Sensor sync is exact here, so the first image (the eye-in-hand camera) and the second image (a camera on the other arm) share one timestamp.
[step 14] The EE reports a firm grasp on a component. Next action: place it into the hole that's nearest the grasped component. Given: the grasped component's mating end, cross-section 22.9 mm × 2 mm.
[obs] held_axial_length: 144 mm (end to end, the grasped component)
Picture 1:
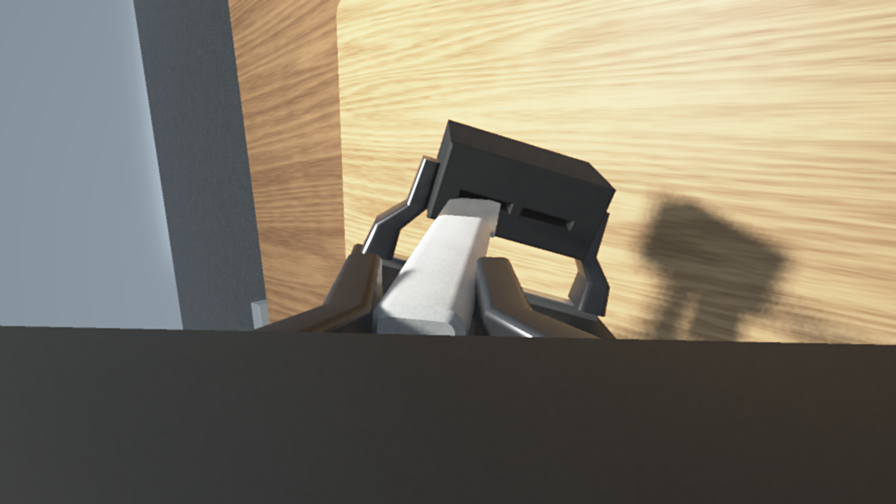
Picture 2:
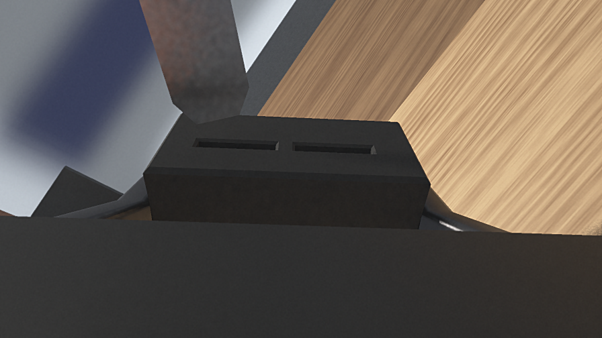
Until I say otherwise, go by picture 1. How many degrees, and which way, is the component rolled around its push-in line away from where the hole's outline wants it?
15° counterclockwise.

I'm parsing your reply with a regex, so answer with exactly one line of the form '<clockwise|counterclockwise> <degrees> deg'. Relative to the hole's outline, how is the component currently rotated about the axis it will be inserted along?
counterclockwise 15 deg

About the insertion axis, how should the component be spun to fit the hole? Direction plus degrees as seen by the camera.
CW 15°

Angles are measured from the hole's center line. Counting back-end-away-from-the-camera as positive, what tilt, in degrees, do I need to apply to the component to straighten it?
10 degrees

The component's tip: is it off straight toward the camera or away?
Away, by 10°.

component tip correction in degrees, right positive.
-7

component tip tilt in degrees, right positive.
7

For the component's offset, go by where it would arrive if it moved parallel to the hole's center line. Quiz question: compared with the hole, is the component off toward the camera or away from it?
Toward it

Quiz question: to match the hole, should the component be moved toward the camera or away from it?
Away from it

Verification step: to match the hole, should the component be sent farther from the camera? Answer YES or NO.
YES

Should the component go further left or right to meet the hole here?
right

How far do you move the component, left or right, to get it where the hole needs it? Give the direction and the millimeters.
3.9 mm right
